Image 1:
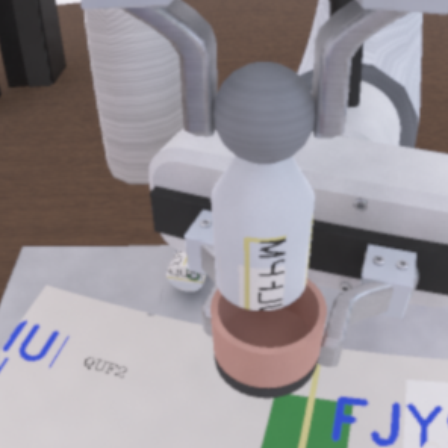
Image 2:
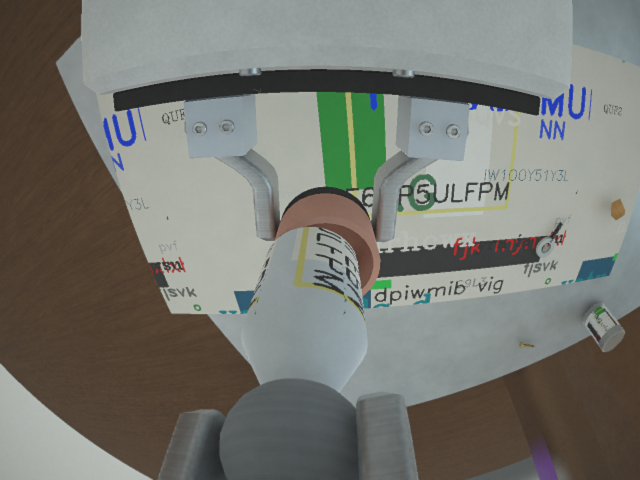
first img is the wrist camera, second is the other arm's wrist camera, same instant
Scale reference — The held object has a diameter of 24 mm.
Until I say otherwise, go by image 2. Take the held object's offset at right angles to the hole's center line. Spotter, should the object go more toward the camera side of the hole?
No
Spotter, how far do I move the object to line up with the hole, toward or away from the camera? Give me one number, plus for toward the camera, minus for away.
-4 mm
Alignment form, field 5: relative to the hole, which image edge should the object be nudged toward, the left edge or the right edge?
Right edge
